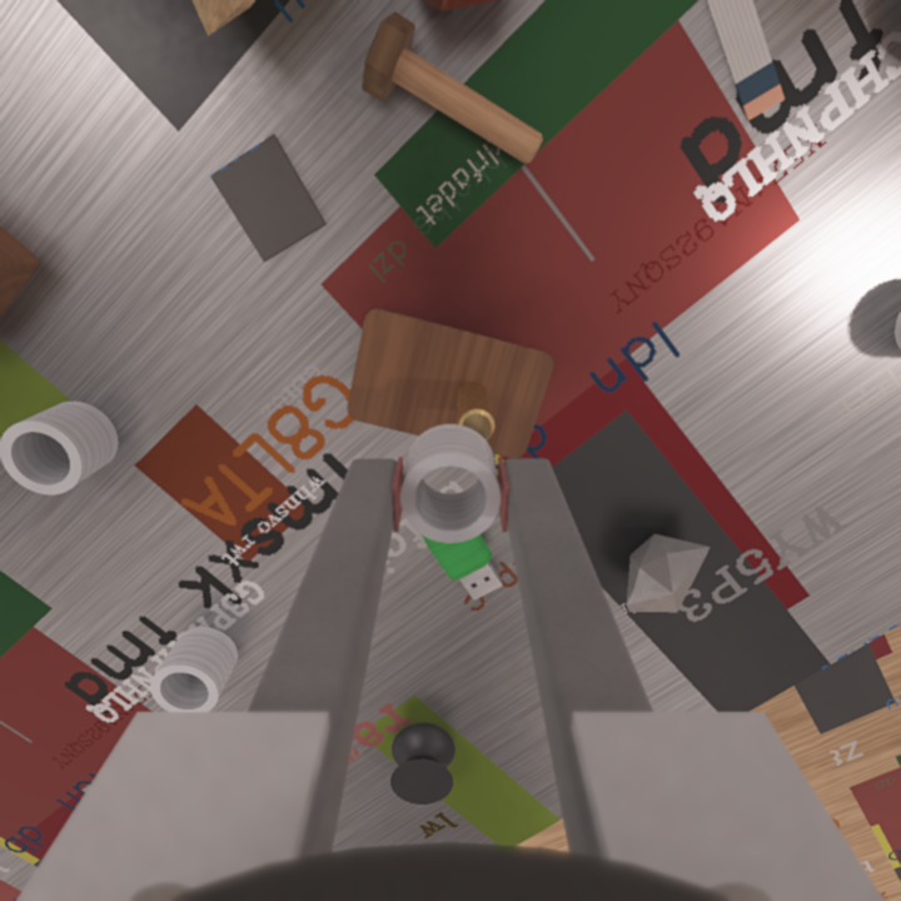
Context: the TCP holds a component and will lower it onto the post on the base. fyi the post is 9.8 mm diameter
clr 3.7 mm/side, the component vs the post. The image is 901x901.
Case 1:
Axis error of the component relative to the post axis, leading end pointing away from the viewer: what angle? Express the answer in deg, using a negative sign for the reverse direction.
-0.1

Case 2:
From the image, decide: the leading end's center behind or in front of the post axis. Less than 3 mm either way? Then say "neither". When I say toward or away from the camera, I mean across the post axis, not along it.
Behind

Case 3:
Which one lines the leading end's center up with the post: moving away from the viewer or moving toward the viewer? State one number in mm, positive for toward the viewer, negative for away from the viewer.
9.4
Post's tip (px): [476, 427]
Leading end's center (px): [450, 465]
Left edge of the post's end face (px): [462, 428]
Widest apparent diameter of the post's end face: 29 px
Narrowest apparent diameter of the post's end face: 28 px
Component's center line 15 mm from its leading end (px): [450, 489]
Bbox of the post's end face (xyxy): [462, 413, 491, 441]
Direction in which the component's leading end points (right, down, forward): [0.00, -0.37, 0.93]
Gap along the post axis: 2.7 mm
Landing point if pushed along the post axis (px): [450, 461]
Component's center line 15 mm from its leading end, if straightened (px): [450, 489]
